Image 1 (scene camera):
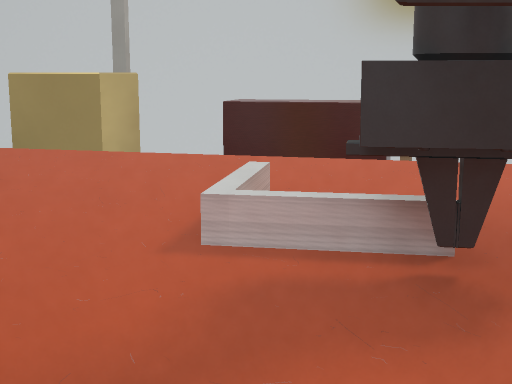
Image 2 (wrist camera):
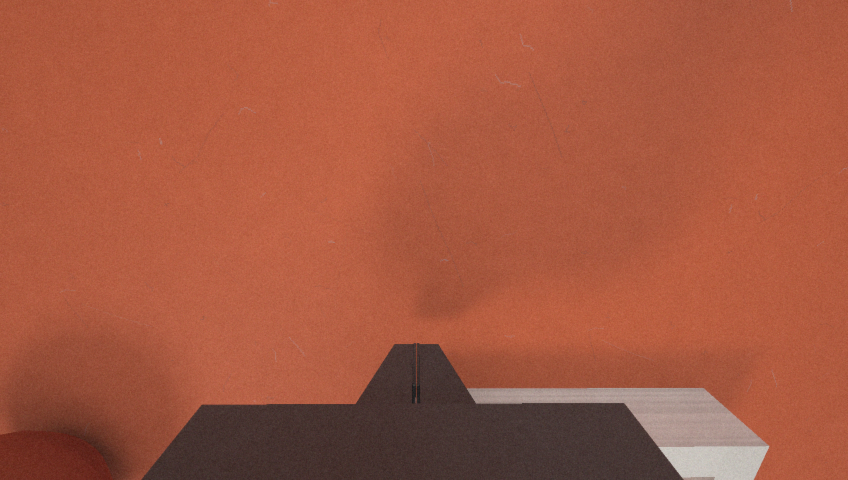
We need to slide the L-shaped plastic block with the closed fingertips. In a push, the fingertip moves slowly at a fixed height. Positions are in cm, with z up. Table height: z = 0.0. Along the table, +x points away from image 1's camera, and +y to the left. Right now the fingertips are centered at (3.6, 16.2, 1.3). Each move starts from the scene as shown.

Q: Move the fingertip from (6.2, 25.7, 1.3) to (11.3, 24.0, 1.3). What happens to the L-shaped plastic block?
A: It slides along with almost no turn.

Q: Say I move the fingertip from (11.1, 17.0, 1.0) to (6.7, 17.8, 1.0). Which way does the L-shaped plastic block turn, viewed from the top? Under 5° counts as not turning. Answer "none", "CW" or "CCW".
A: CW

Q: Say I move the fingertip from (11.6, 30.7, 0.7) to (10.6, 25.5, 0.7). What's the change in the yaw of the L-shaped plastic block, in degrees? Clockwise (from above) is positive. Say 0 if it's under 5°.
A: -16

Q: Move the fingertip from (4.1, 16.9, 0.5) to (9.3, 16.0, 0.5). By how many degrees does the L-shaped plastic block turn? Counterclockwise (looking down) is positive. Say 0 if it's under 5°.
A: 17

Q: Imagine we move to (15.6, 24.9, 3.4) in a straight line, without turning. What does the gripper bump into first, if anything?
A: The L-shaped plastic block

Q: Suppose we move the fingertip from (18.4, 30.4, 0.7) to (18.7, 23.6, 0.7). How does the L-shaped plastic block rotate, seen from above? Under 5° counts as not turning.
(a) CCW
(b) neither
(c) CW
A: c
